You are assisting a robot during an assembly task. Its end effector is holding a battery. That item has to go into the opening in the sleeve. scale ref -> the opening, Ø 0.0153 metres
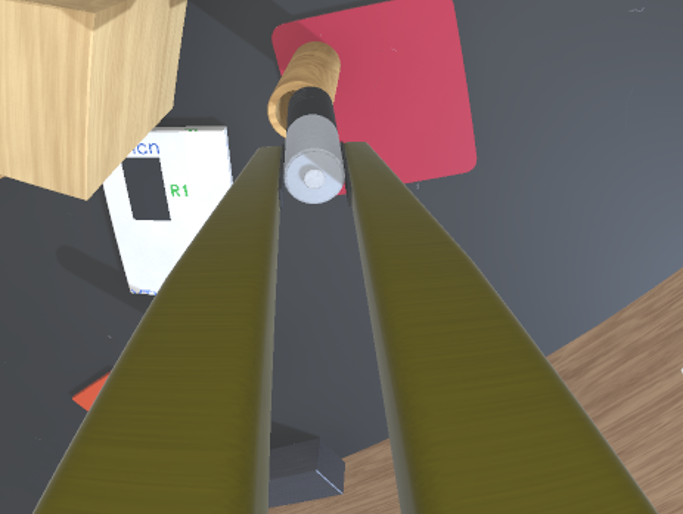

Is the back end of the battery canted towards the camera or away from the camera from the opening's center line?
Towards
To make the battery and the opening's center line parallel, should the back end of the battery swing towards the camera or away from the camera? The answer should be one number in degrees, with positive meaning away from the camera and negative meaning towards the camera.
3
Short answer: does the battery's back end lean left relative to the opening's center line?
No
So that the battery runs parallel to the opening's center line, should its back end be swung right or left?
Left
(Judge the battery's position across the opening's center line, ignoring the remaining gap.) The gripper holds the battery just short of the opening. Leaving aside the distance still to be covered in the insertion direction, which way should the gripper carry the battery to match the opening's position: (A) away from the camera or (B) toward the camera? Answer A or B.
A
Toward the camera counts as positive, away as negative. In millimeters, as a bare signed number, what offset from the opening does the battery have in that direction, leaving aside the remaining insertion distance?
3
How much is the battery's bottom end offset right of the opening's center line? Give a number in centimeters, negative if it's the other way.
0.3
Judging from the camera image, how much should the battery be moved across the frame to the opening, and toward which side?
3 mm toward the left
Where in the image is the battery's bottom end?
(310, 107)
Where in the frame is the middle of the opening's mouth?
(298, 112)
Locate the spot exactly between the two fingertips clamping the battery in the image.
(312, 151)
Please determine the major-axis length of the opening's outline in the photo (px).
48 px
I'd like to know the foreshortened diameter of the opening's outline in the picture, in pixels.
44 px
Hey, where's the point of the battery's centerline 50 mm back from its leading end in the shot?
(314, 177)
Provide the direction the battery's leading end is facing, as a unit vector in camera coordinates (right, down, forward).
[-0.04, -0.42, 0.91]
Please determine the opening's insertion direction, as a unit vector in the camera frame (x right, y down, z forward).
[0.08, -0.43, 0.90]
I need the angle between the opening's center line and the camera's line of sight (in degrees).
22 deg
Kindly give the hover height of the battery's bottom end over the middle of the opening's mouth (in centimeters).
0.1 cm
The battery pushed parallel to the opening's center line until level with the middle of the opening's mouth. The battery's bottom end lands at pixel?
(310, 106)
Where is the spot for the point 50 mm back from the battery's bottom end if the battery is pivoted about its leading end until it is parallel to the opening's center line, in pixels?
(288, 180)
